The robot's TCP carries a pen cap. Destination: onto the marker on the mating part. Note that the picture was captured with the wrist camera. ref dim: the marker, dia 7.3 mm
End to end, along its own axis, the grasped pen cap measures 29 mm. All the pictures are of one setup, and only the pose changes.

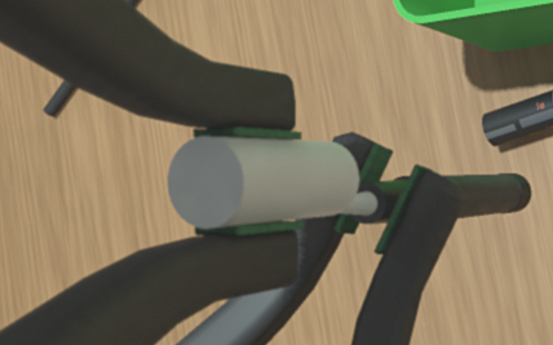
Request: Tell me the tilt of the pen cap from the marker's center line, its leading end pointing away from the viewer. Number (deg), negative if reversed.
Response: 0.1
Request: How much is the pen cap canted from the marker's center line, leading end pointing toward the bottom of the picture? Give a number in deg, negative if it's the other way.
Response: -0.4
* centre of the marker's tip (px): (338, 205)
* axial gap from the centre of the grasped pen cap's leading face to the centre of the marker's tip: 2.4 mm

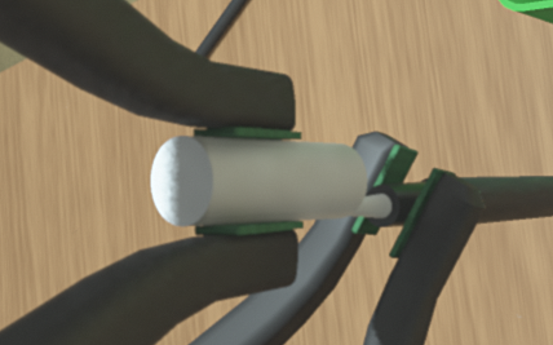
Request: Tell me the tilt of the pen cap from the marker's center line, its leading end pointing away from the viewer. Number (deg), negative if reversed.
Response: -2.2
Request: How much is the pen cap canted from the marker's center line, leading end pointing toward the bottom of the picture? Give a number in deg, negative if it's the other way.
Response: 0.6
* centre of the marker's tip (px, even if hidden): (344, 208)
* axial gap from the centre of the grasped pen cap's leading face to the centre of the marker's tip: 0.6 mm

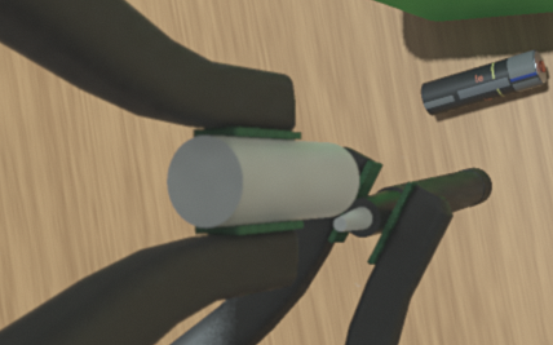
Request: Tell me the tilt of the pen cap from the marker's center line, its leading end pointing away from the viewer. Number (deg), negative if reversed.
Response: -4.9
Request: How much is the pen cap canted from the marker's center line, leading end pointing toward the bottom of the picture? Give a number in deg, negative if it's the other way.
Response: 4.5
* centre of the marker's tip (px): (340, 224)
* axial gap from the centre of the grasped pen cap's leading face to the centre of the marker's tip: 10.1 mm

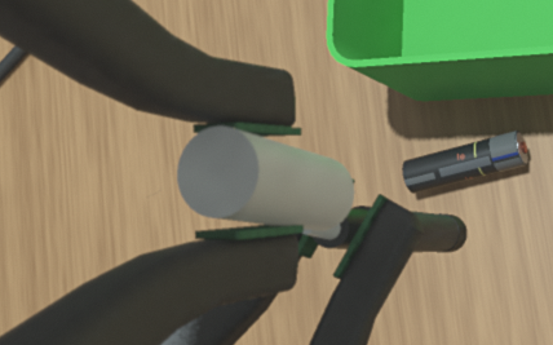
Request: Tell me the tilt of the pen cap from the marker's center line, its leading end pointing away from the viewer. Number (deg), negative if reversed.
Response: -1.5
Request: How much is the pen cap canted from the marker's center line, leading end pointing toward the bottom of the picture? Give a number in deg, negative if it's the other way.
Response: 2.0
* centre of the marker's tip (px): (306, 227)
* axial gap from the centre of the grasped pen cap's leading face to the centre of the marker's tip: 5.7 mm

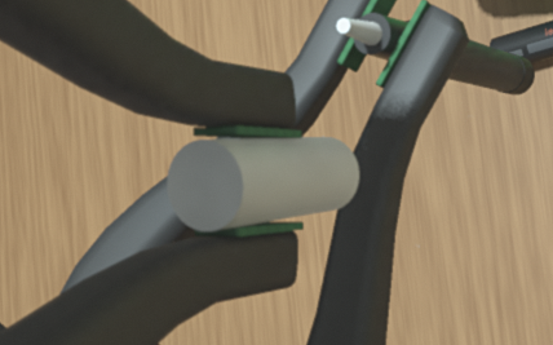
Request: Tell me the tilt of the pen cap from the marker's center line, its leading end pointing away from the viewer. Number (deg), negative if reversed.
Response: 0.5
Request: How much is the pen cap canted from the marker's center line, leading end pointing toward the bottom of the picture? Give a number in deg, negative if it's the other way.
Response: -2.5
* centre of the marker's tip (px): (343, 25)
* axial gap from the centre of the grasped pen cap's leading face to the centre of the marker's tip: 4.4 mm

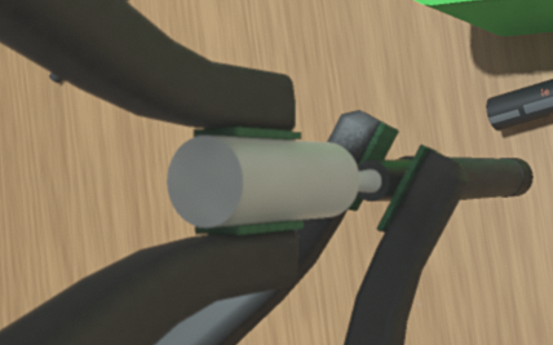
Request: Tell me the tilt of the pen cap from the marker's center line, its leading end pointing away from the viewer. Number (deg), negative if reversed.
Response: 0.0
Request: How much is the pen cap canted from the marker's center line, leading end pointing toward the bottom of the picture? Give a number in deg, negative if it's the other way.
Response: 0.2
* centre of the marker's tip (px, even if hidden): (342, 181)
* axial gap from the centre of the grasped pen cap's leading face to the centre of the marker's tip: 4.6 mm

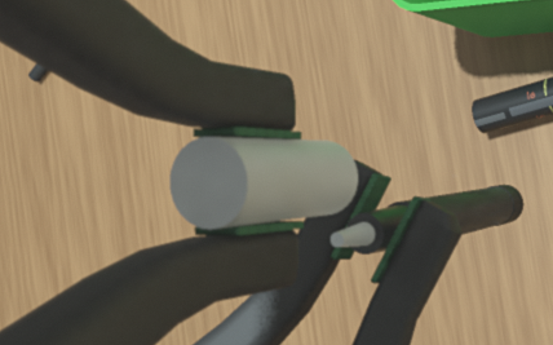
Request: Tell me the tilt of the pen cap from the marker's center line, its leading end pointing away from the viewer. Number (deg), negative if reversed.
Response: 0.6
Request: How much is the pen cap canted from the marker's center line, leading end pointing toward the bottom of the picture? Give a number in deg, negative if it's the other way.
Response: 1.0
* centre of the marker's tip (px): (337, 239)
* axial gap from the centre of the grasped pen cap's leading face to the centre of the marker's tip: 3.0 mm

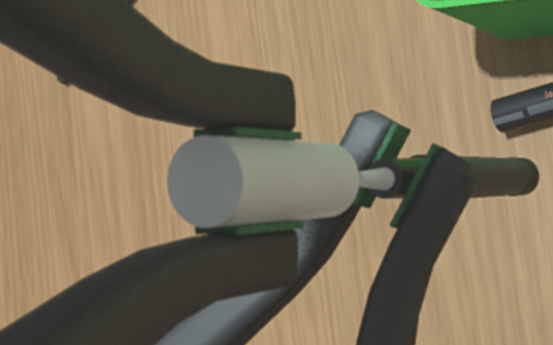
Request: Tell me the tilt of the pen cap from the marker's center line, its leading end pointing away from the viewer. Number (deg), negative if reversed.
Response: 0.0
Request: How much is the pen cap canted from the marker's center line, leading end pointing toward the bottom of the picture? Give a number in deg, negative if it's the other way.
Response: 0.0
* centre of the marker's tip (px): (358, 179)
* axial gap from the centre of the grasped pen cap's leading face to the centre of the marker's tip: 9.7 mm
